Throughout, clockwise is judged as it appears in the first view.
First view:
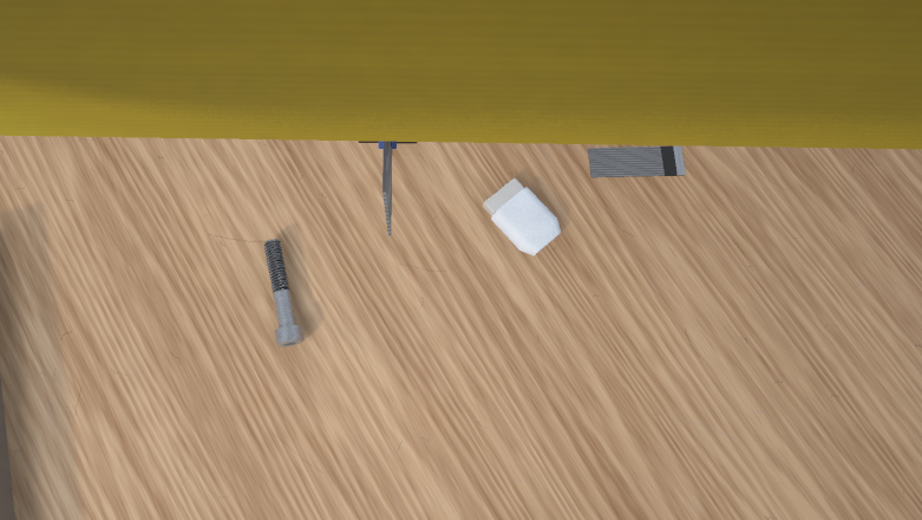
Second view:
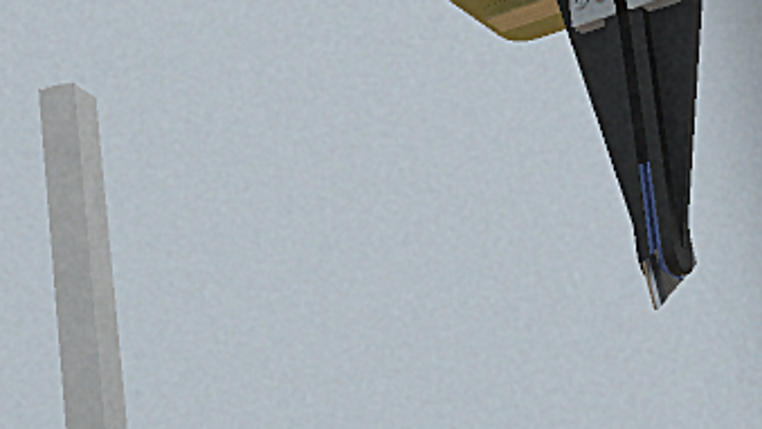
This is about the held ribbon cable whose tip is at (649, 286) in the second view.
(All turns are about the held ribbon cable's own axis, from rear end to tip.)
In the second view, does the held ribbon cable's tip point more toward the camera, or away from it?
toward

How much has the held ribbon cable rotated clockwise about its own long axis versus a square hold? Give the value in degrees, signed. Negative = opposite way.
-5

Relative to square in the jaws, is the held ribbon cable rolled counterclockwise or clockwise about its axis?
counterclockwise
